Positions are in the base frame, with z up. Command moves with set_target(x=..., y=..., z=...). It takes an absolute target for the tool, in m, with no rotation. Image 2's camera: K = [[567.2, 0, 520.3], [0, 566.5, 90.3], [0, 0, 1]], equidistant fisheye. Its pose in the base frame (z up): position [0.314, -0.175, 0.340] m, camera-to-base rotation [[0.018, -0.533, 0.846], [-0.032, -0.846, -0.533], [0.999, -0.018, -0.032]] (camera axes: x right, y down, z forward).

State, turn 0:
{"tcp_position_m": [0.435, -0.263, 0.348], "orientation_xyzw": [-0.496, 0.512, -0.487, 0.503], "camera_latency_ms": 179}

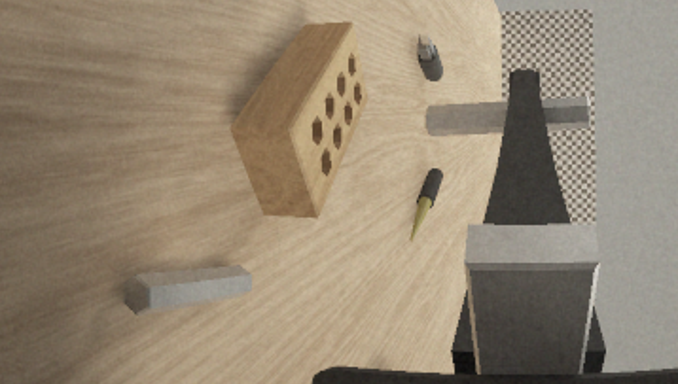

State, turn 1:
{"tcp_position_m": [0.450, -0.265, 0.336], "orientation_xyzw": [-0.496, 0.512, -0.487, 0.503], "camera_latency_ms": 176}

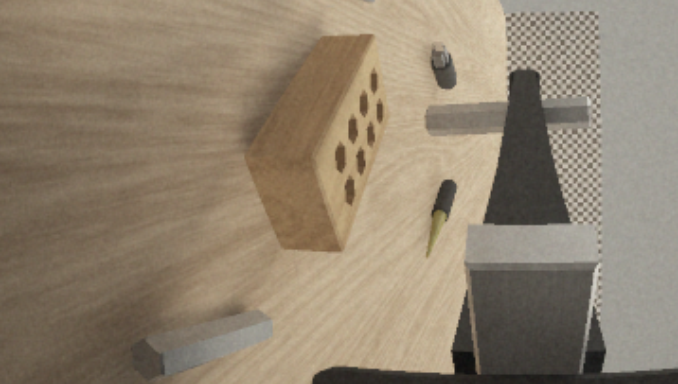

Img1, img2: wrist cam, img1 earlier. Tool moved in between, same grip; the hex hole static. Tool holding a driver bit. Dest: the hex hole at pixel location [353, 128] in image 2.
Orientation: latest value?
[-0.496, 0.512, -0.487, 0.503]

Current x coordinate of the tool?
0.450 m

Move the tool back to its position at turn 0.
set_target(x=0.435, y=-0.263, z=0.348)
